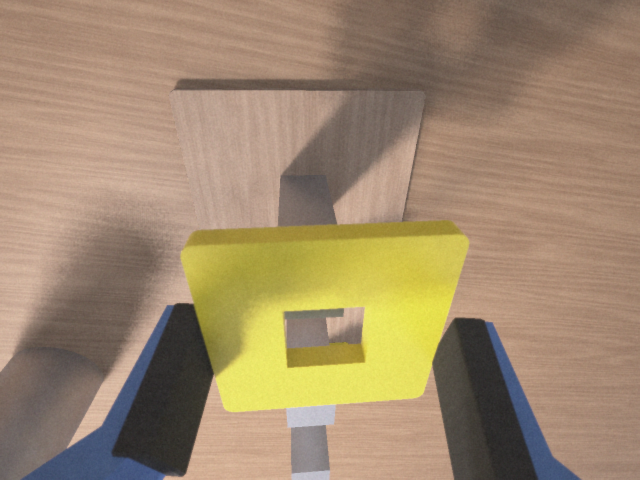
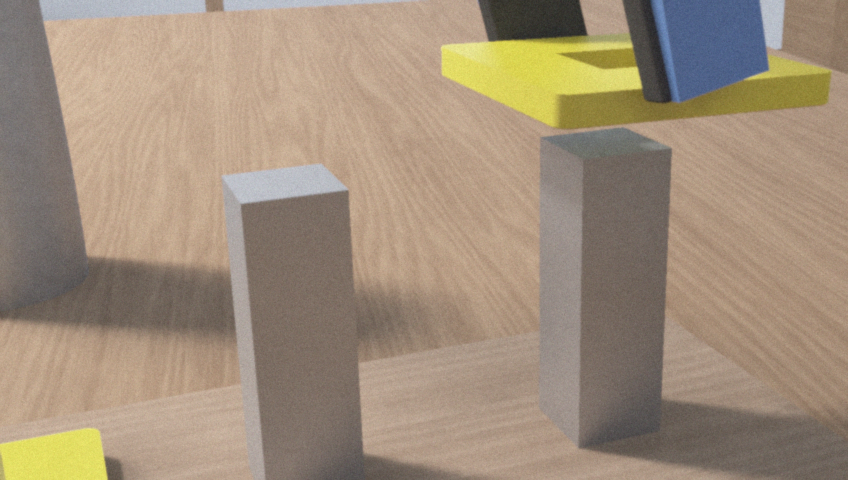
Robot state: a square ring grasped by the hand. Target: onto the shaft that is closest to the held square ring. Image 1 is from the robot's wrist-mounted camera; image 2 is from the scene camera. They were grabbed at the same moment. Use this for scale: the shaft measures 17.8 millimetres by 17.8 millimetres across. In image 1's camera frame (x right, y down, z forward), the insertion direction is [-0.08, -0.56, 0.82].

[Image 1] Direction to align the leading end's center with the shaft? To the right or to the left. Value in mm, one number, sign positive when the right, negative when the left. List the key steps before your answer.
Leading end at (324, 319), shaft at (311, 295)
Gap along the axis ≈ 10.3 mm
Pushed straight on, it lands at (321, 288)
Its miss has a component of 9.9 px to the right
Scale that way ≈ 3.85 px/mm
Offset = 9.9 / 3.85 = 2.6 mm
Final answer: -2.6

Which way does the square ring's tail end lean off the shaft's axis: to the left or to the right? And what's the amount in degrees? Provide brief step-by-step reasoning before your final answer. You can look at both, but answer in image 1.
Leading end at (324, 319)
10 mm back along its center line: (329, 356)
If it were straight, that would be at (329, 357)
The difference has a component of 0.1 px to the right
At about 4.86 px/mm, that's 0.1 / 4.86 = 0.0 mm
Its tail end leans asin(0.0 / 10) = 0° that way
Final answer: 0°

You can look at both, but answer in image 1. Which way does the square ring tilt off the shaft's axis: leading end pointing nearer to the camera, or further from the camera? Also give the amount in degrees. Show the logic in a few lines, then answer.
Leading end at (324, 319)
10 mm back along its center line: (329, 356)
If it were straight, that would be at (329, 357)
The difference has a component of 0.8 px nearer to the camera
At about 2.97 px/mm, that's 0.8 / 2.97 = 0.3 mm
Its tail end leans asin(0.3 / 10) = 2° that way, so its leading end points further from the camera
Final answer: further, 2°

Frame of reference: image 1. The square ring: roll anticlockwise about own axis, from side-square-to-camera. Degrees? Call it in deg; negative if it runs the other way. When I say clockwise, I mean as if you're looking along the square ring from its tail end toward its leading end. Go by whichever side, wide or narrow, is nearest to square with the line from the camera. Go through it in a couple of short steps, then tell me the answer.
Across its leading end, its midline runs from (211, 326) to (432, 313)
Square to the camera, that would run from (214, 333) to (434, 305)
So it's rolled about 6° clockwise
Final answer: -6

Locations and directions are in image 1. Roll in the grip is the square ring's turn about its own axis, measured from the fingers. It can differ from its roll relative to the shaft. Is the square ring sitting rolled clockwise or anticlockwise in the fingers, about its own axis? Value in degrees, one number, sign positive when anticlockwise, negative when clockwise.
+1
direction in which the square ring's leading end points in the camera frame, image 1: [-0.08, -0.54, 0.84]
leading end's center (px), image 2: (622, 88)
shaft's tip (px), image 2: (604, 142)
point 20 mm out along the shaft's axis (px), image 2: (606, 33)
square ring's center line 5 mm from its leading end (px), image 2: (623, 60)
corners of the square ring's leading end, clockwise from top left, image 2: (437, 74), (669, 57), (834, 104), (558, 131)
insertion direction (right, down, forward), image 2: [0.03, 0.94, 0.33]
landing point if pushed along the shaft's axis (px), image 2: (620, 144)

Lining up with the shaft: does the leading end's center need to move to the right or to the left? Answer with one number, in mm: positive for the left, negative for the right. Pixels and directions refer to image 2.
+3.0

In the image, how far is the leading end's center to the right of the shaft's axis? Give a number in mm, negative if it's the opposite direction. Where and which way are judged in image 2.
+3.0
